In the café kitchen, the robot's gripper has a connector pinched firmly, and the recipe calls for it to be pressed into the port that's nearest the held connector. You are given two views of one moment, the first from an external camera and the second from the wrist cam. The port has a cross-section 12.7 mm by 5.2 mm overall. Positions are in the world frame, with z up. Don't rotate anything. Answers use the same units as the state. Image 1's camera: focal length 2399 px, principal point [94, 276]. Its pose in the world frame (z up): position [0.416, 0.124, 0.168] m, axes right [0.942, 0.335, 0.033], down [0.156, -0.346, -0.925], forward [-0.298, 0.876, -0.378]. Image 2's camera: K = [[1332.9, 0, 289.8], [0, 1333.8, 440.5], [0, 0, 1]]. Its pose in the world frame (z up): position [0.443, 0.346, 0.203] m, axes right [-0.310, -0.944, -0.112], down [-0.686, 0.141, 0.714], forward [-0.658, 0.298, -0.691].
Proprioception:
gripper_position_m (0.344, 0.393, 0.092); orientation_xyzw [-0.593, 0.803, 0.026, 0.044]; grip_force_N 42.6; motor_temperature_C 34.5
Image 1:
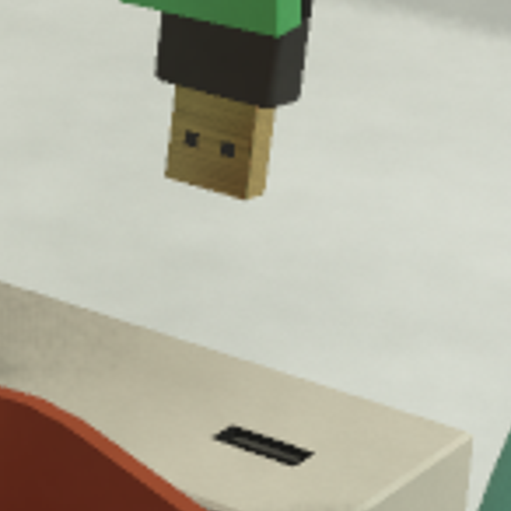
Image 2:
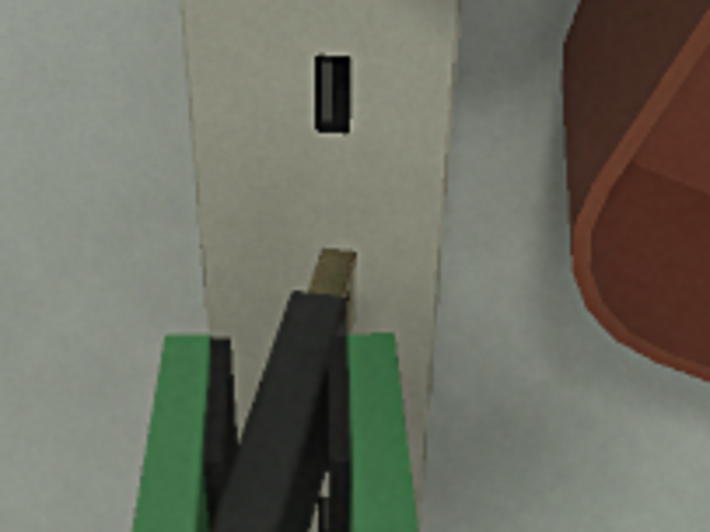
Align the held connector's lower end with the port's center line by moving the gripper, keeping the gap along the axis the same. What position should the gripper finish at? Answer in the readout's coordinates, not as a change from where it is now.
(0.352, 0.395, 0.092)
